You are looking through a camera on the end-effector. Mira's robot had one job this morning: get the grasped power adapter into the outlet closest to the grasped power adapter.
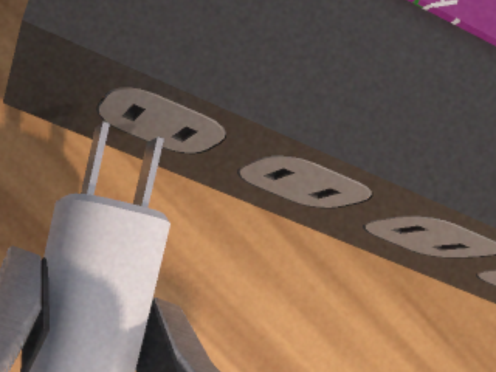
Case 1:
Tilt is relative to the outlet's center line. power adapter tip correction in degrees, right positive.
6

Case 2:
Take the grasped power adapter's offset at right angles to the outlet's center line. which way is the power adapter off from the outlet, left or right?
left

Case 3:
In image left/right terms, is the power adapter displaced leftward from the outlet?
Yes

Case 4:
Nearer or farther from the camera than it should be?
nearer

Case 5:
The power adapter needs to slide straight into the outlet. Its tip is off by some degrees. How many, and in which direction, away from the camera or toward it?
8 degrees, toward the camera.

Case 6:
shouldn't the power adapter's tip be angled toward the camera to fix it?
no
